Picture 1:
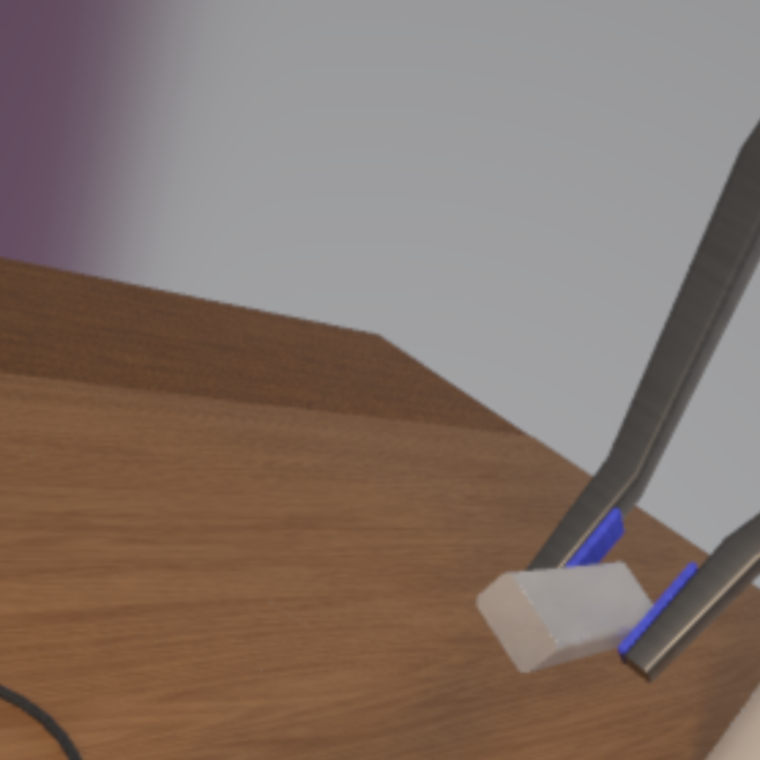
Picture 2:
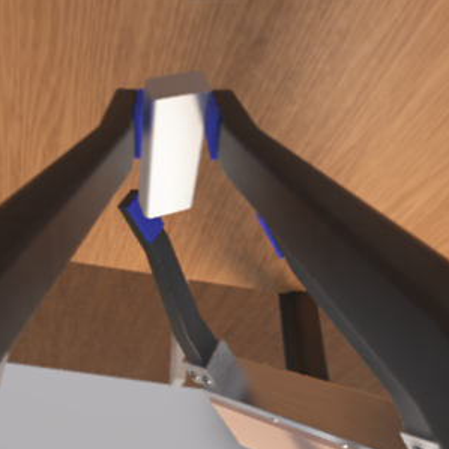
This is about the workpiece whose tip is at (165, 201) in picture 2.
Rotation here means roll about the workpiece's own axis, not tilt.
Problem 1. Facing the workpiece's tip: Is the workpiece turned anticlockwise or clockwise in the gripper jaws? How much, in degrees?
clockwise, 18.3 deg
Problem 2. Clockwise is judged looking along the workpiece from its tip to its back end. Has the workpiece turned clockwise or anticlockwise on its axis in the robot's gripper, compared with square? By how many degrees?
clockwise, 18.3 deg
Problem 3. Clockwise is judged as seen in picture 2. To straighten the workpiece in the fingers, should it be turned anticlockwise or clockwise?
clockwise
